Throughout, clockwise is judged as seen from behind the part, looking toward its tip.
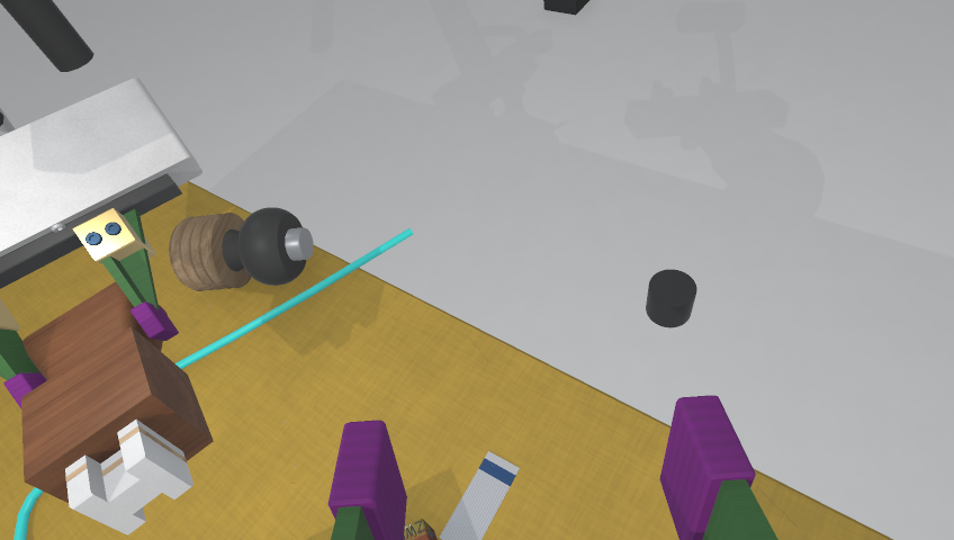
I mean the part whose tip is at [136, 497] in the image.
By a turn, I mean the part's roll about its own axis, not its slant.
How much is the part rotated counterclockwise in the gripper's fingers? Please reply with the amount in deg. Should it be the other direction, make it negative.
-3
